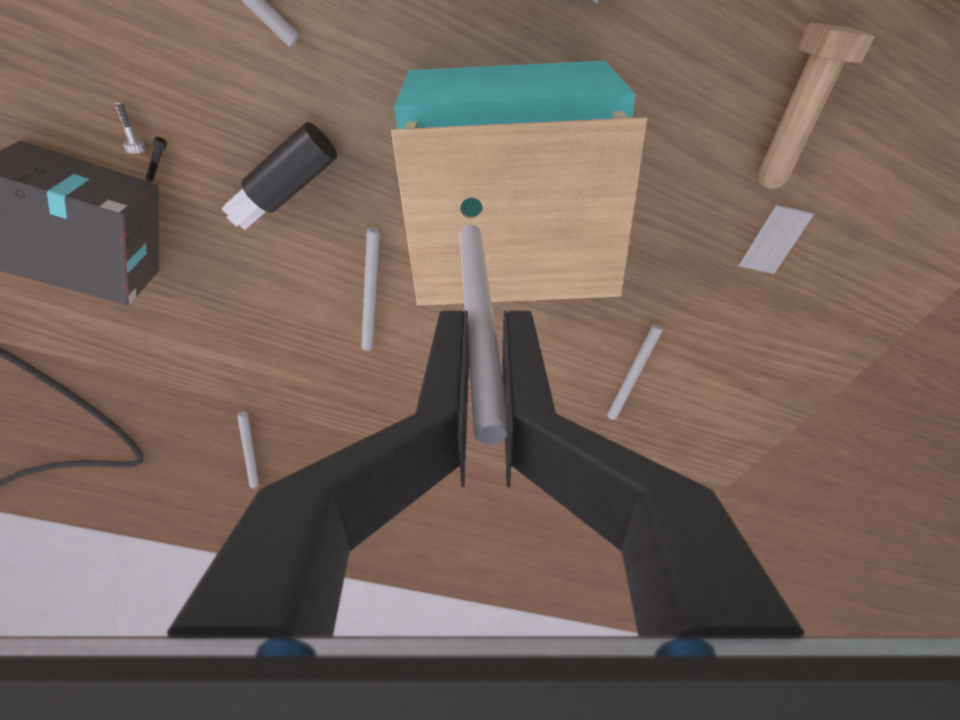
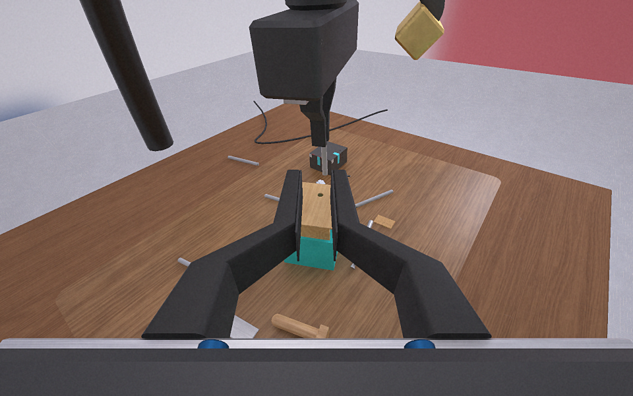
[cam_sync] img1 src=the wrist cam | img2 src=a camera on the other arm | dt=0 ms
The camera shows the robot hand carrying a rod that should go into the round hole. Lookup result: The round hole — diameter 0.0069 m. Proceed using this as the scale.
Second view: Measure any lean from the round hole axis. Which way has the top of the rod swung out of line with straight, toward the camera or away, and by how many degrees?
Toward the camera, 3°

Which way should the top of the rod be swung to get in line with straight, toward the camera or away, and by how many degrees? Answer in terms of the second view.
Away from the camera, 3°

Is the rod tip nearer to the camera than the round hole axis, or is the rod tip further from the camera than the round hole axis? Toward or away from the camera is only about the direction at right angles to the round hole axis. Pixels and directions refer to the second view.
nearer

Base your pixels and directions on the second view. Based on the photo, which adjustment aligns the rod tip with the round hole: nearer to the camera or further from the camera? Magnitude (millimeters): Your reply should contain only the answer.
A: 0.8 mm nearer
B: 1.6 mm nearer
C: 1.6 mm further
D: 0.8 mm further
C
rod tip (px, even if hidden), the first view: [470, 234]
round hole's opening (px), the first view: [471, 208]
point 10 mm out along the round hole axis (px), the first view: [471, 223]
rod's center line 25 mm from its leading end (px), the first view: [476, 287]
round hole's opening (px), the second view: [320, 194]
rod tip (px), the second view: [325, 174]
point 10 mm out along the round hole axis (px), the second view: [320, 188]
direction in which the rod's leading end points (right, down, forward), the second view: [0.06, 0.73, 0.68]
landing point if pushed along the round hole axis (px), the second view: [325, 195]
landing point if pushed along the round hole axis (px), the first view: [470, 187]

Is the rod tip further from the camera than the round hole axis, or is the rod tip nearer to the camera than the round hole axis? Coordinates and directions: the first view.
nearer

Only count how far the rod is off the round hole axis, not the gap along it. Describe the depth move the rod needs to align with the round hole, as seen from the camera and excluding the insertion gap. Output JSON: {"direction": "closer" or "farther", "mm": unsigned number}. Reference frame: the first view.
{"direction": "farther", "mm": 6.4}

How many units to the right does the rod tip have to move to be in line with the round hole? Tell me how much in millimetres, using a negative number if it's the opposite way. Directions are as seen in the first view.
0.2
